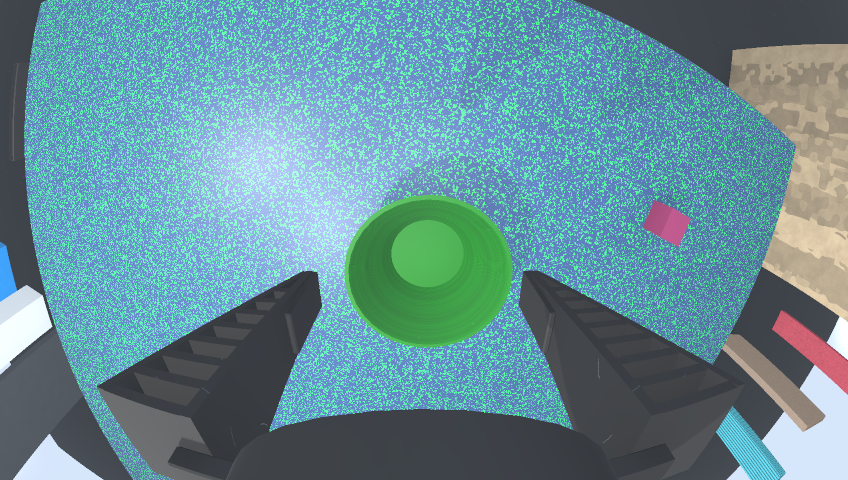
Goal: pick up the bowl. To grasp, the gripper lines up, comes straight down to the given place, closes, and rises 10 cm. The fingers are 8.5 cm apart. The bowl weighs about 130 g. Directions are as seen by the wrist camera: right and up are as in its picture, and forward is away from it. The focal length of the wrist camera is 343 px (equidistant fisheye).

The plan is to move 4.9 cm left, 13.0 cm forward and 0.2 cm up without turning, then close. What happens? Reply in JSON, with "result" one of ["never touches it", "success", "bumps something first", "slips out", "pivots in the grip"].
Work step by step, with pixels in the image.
Open fingertips: [310, 262] and [413, 263]
Their height above the table: 5.0 cm
Way in: clear.
The fingers overlap it by 0.6 cm from their tips.
Width at the pads: 0.9 cm
Once gripped, the pads press on it about 15° from head-on.
Weight: about 130 g
Center of mass: [428, 263], 6.4 cm horizontally from the middle of where it's gripped
That's more twist than the pads can resist.
Answer: {"result": "pivots in the grip"}
